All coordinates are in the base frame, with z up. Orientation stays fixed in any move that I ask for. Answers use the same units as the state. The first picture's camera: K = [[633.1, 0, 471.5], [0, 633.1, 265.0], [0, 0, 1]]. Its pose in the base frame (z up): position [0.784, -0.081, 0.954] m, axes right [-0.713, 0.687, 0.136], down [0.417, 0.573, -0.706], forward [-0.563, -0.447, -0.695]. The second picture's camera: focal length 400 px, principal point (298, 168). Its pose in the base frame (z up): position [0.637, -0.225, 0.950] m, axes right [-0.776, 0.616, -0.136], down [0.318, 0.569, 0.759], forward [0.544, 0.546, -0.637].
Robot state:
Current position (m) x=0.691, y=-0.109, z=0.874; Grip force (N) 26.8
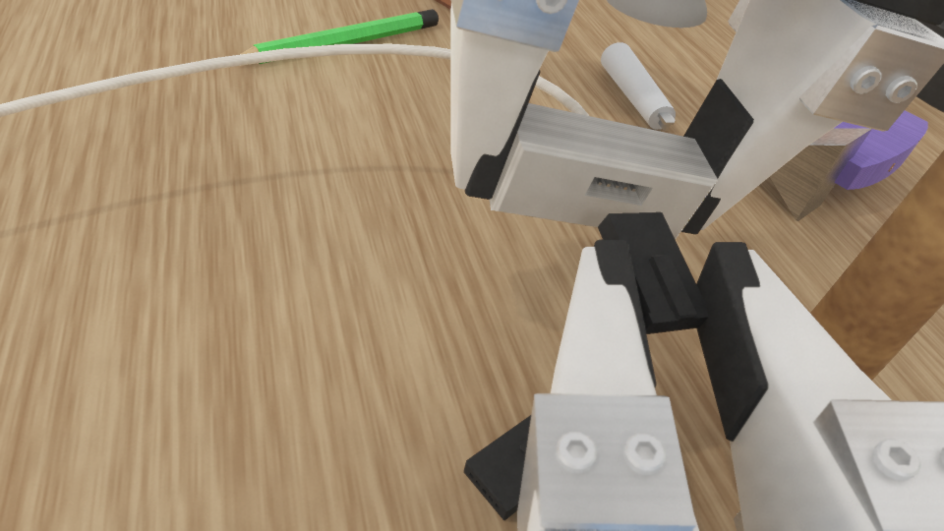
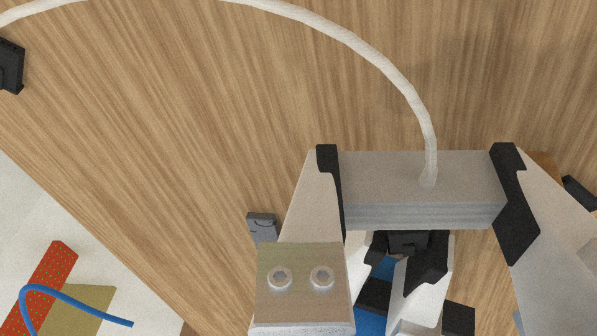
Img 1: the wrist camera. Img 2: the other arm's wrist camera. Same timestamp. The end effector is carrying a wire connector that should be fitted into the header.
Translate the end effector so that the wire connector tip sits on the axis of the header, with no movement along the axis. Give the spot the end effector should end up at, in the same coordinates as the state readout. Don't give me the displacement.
x=0.691, y=-0.109, z=0.874
